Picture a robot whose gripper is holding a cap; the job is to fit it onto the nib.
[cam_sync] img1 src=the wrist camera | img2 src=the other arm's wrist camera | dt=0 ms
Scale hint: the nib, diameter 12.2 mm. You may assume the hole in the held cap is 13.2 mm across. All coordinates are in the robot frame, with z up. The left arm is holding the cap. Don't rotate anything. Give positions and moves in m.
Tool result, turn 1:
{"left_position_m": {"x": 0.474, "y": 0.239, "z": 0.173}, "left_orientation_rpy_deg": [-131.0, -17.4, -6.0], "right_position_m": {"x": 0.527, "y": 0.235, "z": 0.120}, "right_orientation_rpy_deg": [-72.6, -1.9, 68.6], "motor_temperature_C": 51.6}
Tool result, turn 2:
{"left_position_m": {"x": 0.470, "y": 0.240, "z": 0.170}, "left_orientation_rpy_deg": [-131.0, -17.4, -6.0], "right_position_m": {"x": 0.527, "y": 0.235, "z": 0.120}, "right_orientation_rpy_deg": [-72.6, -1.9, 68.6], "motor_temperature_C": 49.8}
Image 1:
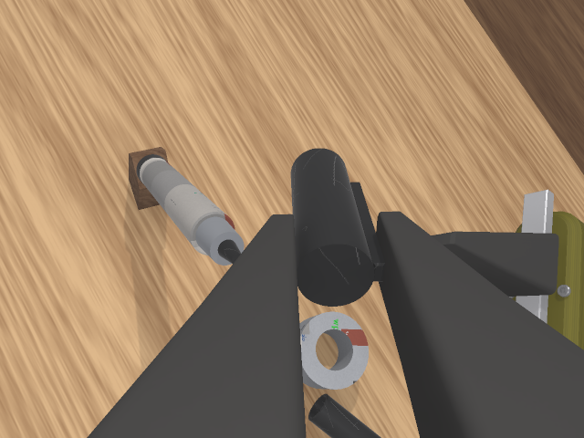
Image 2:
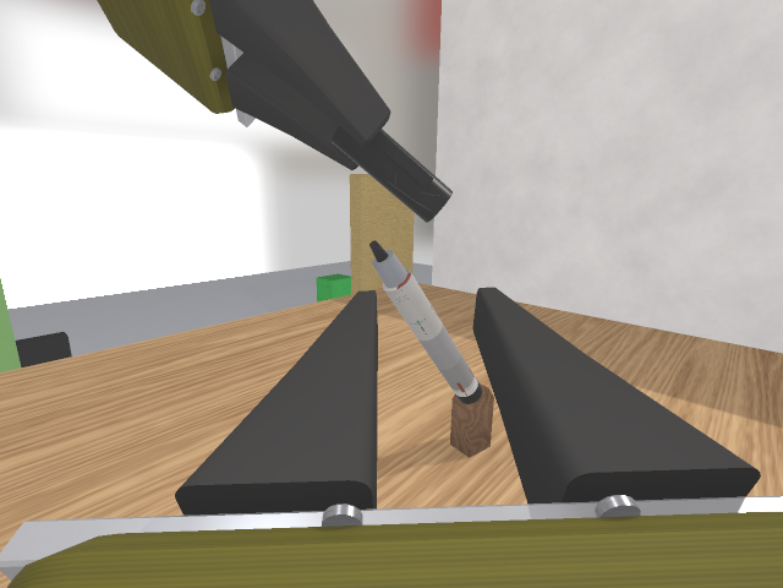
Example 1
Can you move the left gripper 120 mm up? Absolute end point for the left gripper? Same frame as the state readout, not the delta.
{"x": 0.470, "y": 0.240, "z": 0.290}

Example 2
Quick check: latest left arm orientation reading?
[-131.0, -17.4, -6.0]

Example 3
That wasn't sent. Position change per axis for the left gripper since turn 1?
{"x": -0.004, "y": 0.001, "z": -0.003}
